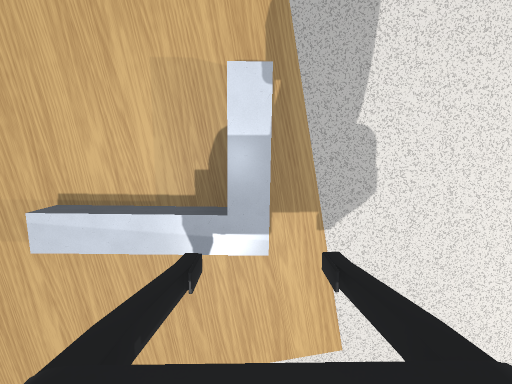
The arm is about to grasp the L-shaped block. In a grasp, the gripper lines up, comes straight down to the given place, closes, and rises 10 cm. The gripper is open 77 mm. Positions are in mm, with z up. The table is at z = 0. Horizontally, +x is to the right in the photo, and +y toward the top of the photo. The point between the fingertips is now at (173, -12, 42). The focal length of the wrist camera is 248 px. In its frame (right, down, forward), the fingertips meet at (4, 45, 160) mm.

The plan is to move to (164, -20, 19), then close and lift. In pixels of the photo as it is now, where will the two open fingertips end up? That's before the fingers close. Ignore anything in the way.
(197, 258) and (301, 257)

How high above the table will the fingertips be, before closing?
19 mm

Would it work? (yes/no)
no

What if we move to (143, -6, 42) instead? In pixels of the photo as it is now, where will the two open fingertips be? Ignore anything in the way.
(156, 253) and (276, 252)

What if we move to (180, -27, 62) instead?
(209, 300) and (342, 299)

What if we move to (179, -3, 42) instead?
(212, 249) and (332, 248)

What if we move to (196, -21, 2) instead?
(241, 251) and (336, 250)

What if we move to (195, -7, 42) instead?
(236, 253) and (356, 252)

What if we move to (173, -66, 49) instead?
(203, 345) and (321, 344)

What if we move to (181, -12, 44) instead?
(214, 263) and (334, 262)
